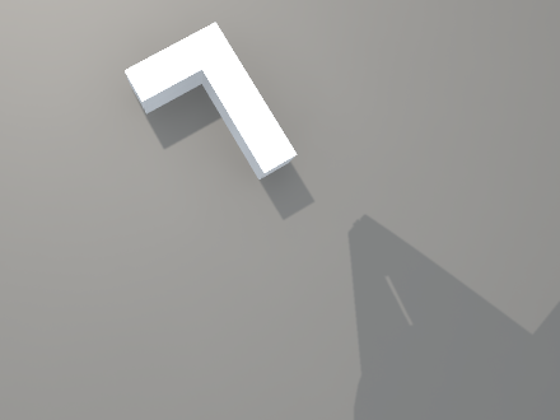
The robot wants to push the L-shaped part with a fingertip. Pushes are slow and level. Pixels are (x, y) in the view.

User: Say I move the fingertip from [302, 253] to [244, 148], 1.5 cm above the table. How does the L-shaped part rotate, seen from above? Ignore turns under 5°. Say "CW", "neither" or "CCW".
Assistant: neither
